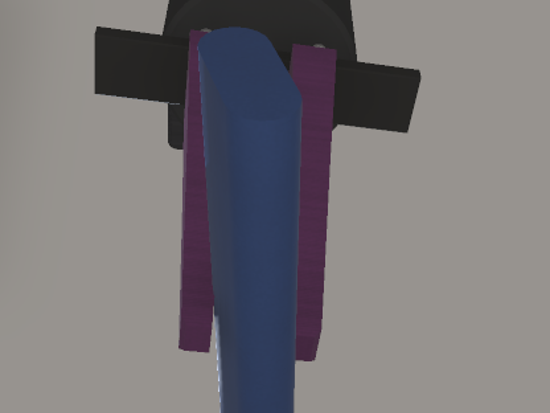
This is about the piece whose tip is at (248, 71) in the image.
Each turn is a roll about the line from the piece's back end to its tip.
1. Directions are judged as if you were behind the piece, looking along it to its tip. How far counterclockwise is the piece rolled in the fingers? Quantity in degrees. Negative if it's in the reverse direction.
-18
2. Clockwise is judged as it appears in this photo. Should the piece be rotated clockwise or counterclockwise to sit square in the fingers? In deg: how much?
18° clockwise
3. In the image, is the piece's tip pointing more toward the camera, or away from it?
Toward
